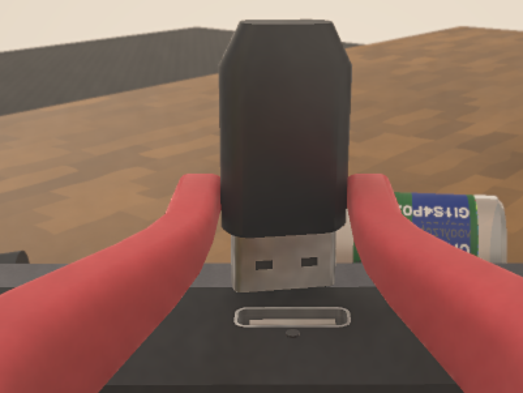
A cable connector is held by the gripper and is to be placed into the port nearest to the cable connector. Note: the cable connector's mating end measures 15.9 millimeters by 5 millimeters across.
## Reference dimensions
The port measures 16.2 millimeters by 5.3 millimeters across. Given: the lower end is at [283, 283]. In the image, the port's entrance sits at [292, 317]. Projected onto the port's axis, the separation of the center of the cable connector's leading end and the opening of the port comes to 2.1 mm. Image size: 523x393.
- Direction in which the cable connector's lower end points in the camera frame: [-0.02, 0.94, 0.34]
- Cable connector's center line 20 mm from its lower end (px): [284, 159]
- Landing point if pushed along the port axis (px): [283, 295]

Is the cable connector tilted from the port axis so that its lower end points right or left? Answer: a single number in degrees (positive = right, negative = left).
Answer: -0.9

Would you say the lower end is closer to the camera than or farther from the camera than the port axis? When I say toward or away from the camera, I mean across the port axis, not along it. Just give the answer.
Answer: Farther

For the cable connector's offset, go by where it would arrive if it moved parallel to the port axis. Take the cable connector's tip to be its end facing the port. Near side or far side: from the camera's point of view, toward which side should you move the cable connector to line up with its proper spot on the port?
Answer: Near side

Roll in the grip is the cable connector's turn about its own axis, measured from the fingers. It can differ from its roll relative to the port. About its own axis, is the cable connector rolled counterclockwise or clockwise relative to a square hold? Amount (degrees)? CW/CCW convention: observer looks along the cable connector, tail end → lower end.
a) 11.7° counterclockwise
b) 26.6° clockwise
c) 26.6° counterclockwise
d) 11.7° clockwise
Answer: a
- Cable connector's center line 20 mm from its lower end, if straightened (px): [282, 159]

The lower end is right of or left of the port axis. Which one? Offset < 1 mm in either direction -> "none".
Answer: Left

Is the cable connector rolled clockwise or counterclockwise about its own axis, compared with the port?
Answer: Counterclockwise

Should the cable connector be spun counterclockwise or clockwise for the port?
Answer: Clockwise
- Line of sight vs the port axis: 62.6°
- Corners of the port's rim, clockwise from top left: [238, 308], [345, 308], [348, 325], [236, 325]
